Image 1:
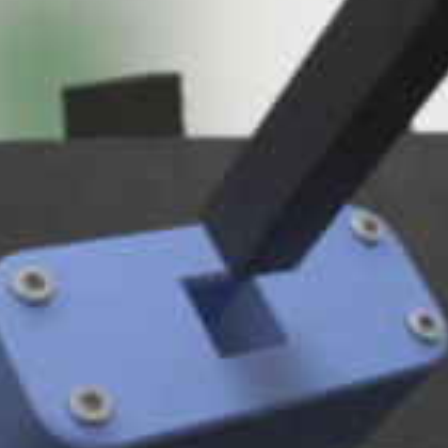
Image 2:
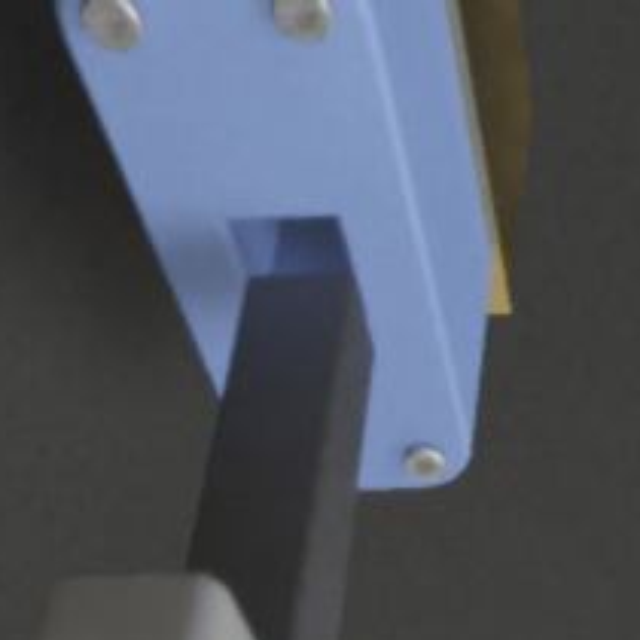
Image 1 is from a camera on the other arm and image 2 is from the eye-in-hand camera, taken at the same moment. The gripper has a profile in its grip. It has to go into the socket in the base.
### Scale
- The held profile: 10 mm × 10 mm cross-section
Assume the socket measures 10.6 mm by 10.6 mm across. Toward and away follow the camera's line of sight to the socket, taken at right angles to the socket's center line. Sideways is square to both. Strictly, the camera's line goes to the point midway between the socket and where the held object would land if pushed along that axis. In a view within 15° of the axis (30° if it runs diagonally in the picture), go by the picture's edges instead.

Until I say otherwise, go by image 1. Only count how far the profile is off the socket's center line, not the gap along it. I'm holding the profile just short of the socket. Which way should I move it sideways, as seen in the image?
Right.
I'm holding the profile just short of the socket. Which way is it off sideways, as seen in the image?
Left.
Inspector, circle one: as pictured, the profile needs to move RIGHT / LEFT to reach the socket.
Right
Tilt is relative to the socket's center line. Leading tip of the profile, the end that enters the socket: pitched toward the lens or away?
Toward the lens
